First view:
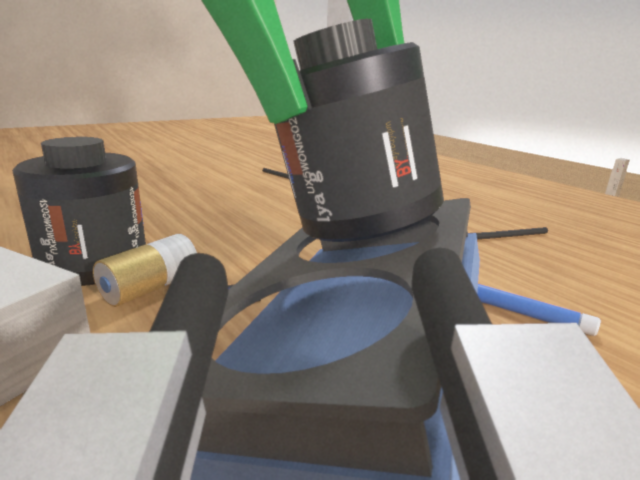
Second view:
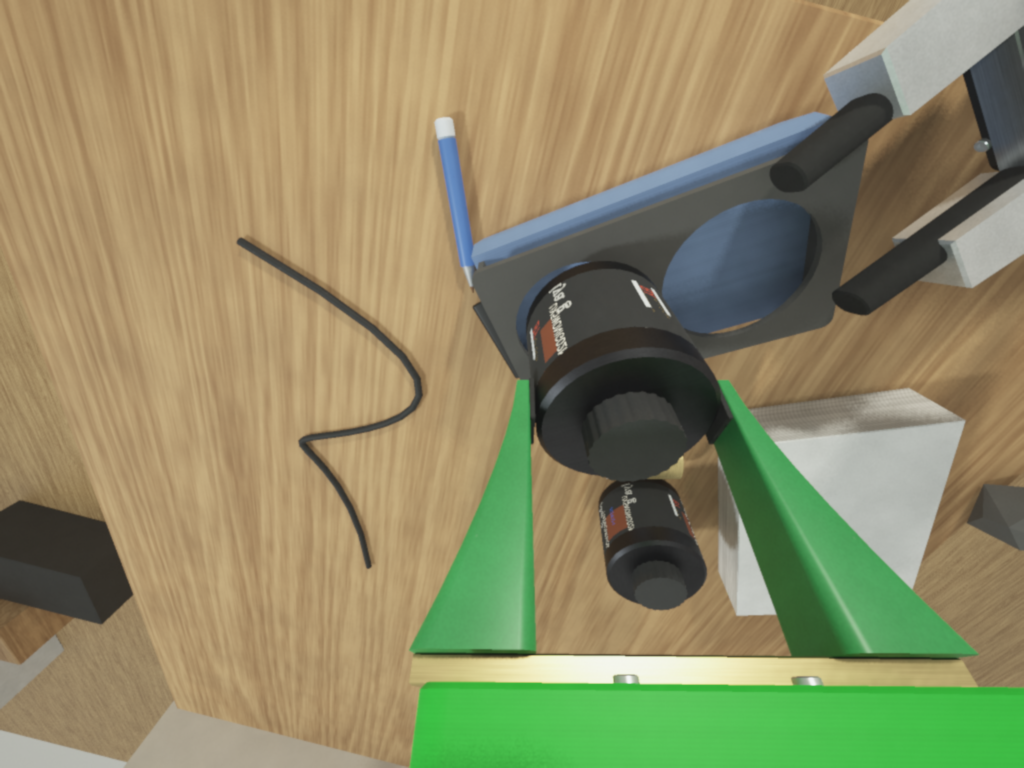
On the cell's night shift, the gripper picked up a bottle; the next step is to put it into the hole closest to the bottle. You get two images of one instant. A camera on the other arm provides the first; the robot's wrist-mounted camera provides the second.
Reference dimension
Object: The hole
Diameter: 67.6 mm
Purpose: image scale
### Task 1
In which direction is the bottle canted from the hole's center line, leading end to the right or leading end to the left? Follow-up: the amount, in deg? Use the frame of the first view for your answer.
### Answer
1° right
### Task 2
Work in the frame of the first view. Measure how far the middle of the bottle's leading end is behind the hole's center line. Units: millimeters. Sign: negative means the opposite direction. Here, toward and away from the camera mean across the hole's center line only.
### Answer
-6.8
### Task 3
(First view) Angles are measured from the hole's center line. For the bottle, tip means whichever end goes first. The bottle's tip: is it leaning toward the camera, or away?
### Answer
away
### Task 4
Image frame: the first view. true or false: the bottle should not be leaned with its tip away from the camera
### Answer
true
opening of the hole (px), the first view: (365, 234)
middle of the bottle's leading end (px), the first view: (372, 215)
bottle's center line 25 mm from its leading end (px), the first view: (360, 160)
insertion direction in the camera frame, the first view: [0.23, 0.93, 0.28]
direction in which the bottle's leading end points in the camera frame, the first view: [0.24, 0.92, 0.32]
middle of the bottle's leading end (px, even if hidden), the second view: (592, 323)
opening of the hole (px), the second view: (582, 325)
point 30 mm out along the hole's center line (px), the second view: (590, 362)
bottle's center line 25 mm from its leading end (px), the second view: (603, 355)
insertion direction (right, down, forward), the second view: [0.01, -0.67, 0.74]
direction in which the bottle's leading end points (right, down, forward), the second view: [-0.03, -0.66, 0.75]
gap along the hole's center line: 10.2 mm
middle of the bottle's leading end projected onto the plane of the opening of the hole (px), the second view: (589, 311)
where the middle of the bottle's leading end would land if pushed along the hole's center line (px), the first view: (376, 236)
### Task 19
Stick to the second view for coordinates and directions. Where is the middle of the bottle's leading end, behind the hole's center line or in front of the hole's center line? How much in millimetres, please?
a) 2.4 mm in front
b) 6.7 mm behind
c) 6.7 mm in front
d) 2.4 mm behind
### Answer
c
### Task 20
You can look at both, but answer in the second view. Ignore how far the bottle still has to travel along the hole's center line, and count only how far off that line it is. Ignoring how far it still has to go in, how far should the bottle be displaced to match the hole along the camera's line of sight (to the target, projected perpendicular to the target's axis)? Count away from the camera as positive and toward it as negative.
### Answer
+6.7 mm
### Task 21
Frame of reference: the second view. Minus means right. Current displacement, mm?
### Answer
-4.8 mm
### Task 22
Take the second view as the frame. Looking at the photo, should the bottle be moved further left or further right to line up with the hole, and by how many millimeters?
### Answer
Further left, 4.8 mm
